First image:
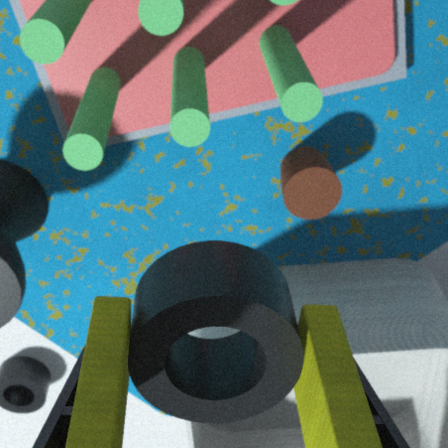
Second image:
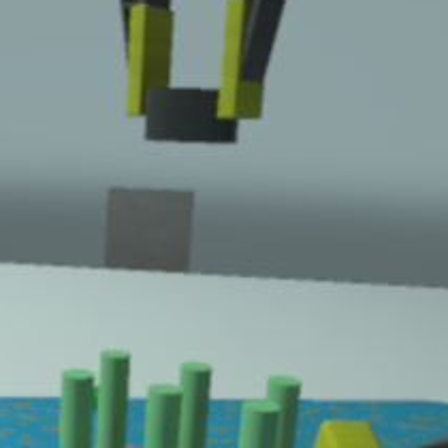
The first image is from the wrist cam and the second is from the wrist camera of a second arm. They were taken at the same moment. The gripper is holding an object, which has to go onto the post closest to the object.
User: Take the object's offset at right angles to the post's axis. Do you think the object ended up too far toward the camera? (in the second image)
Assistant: Yes

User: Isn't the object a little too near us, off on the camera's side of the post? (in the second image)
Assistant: Yes

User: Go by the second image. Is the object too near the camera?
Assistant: Yes

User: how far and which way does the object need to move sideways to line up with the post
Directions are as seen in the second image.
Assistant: 2.9 mm left
